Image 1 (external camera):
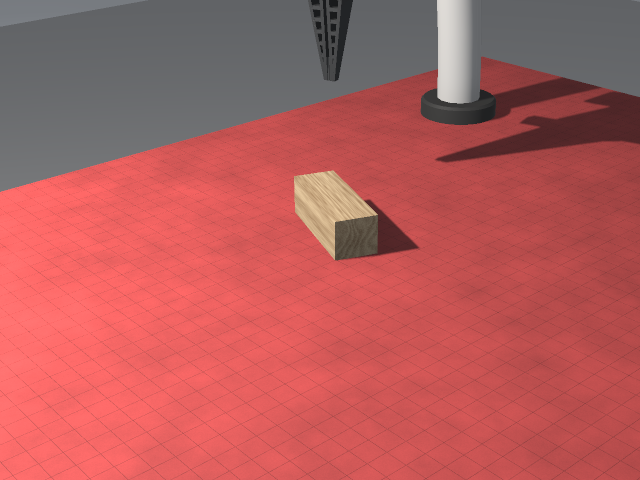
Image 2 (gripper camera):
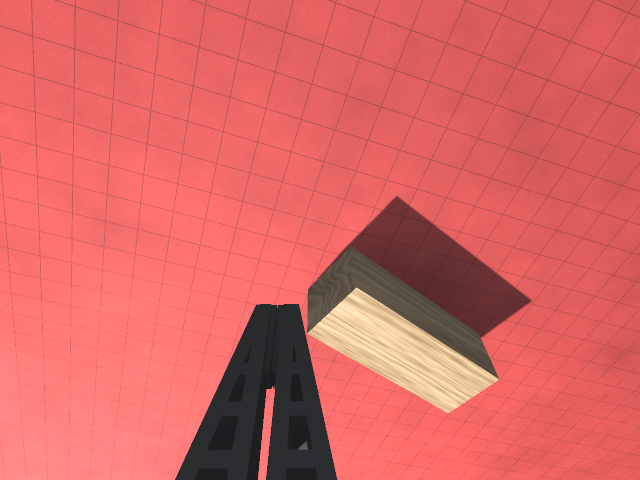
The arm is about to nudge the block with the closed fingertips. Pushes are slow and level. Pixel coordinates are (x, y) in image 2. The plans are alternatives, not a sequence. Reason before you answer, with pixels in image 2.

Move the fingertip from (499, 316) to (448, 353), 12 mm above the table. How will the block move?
Center of mass: (401, 333)
Looking along the push, its line passes 41 mm left of the center of mass.
Pushing on the left turns it clockwise.
Answer: It slides, and turns clockwise by about 20° (seen from above).

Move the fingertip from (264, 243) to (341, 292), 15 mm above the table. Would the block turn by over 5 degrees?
Center of mass: (401, 333)
The line of the push goes through the center of mass.
That leaves almost no lever to turn it.
Answer: No.

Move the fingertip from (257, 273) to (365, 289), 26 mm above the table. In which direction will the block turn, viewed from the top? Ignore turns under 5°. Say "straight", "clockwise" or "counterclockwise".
Center of mass: (401, 333)
Looking along the push, its line passes 34 mm left of the center of mass.
Pushing on the left turns it clockwise.
Answer: clockwise

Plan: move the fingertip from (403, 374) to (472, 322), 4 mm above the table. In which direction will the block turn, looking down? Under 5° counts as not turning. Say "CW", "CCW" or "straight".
Center of mass: (401, 333)
Looking along the push, its line passes 40 mm right of the center of mass.
Pushing on the right turns it counterclockwise.
Answer: CCW

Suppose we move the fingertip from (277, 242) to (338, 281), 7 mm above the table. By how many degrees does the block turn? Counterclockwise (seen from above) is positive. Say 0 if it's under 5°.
Center of mass: (401, 333)
The line of the push goes through the center of mass.
That leaves almost no lever to turn it.
Answer: 0

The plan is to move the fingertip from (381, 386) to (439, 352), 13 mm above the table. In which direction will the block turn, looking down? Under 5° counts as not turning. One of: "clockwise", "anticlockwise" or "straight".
Center of mass: (401, 333)
Looking along the push, its line passes 35 mm right of the center of mass.
Pushing on the right turns it counterclockwise.
Answer: anticlockwise
